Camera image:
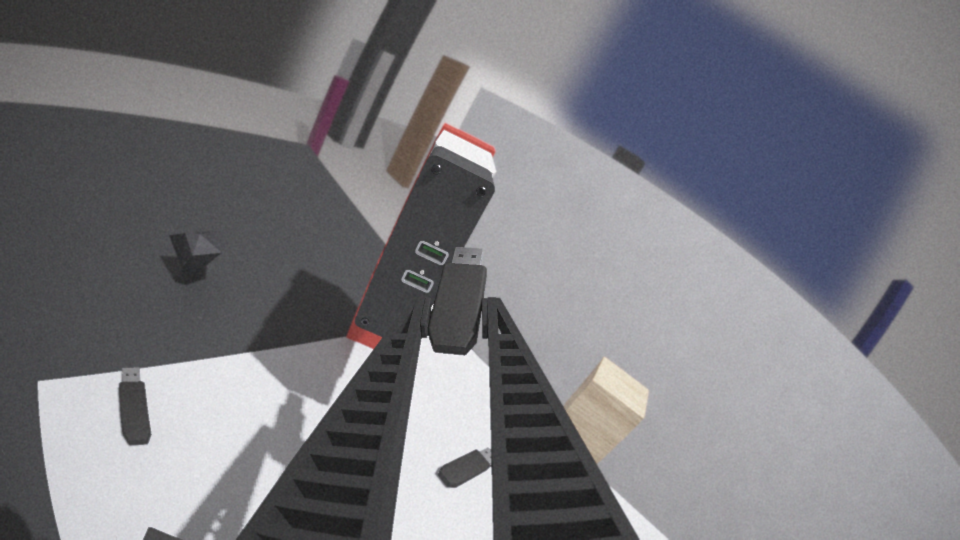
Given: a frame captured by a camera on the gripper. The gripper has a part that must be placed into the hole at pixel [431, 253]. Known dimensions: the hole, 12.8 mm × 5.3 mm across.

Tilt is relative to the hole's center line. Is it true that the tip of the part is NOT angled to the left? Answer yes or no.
yes

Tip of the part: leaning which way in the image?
Right

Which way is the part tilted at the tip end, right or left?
Right

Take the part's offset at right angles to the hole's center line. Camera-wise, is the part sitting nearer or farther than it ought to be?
nearer

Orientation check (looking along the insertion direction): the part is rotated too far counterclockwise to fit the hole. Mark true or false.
True

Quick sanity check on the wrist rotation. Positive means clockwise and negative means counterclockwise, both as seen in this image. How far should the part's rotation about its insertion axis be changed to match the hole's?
28°

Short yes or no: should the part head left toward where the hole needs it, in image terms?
Yes

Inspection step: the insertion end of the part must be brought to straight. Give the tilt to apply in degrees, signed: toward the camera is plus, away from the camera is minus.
-19°

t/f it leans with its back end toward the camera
false

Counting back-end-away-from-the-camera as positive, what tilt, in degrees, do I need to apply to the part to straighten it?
-19 degrees
